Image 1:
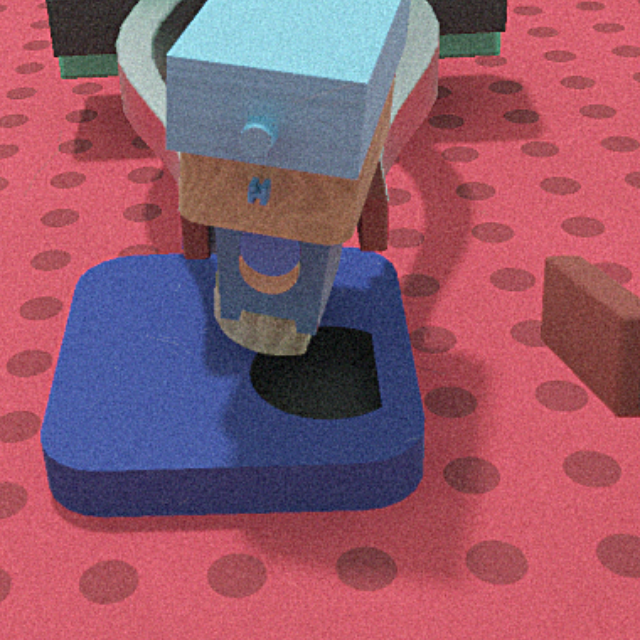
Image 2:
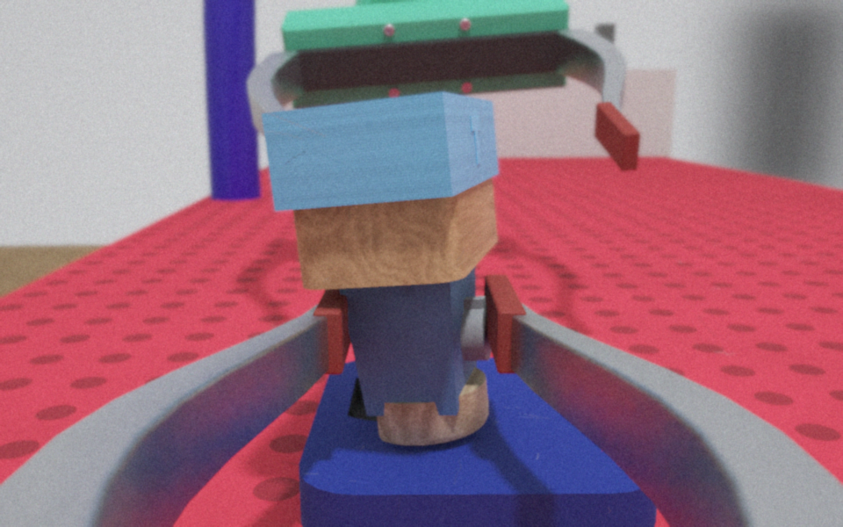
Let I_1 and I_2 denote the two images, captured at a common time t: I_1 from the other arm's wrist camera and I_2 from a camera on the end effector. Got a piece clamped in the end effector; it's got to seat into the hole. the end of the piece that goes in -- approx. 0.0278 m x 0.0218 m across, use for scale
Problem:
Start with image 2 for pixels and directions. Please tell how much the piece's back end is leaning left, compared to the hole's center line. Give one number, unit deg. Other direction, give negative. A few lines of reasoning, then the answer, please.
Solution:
Tip at [428, 421]
50 mm back along its center line: [404, 200]
If it were straight, that would be at [427, 200]
The difference has a component of 22.9 px left
At about 4.69 px/mm, that's 22.9 / 4.69 = 4.9 mm
Its back end leans asin(4.9 / 50) = 6° that way, so its tip points right
So: +6
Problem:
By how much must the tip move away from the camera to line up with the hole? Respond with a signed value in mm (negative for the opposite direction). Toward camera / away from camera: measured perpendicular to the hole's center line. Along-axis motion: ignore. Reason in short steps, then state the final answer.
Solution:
Image 2: tip at [428, 421], hole at [390, 395]
Image 1: tip at [279, 316], hole at [327, 370]
Let g be the gap along the axis, d the offset away from image 2's camera, and s the offset to the right in image 2
s ≈ 8.9 mm
In image 2 it looks -5.8 mm out along the axis: 0.93 g + 0.38 d - 0.01 s = -5.8
In image 1 it looks 11.4 mm out along the axis: 0.81 g - 0.59 d - 0.03 s = 11.4
Solving: g = 1.2 mm, d = -18.1 mm
So: +18.1
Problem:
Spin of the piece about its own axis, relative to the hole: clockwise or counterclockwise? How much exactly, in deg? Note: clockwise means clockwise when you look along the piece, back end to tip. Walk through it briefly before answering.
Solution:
Across its tip, its midline runs from [384, 421] to [473, 420]
Matched to the hole, that would run from [382, 425] to [473, 416]
So it's rolled about 14° clockwise
So: Clockwise, 14°
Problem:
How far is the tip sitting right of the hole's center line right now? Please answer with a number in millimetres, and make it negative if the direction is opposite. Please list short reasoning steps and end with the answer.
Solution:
Tip at [428, 421], hole at [390, 395]
Gap along the axis ≈ 1.2 mm
Pushed straight in, it lands at [428, 426]
Its miss has a component of 37.3 px right
Scale that way ≈ 4.21 px/mm
Offset = 37.3 / 4.21 = 8.9 mm
So: +8.9
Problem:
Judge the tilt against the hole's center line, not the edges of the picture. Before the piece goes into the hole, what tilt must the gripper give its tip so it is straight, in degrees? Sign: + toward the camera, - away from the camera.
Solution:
-3°
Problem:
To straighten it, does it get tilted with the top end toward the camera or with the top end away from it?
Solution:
Top toward
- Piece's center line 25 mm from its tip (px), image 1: [287, 216]
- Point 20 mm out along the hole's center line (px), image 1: [325, 285]
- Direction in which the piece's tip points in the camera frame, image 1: [-0.02, 0.84, 0.54]
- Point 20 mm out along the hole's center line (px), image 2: [389, 318]
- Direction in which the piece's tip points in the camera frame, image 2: [0.10, 0.98, 0.16]
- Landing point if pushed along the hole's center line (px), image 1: [279, 321]
